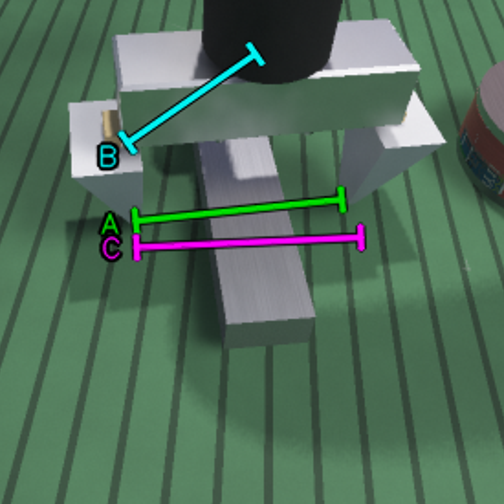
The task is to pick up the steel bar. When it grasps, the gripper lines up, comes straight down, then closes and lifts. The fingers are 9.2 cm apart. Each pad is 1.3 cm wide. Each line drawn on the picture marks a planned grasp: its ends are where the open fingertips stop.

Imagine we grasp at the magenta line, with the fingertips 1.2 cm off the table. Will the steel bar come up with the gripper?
Yes
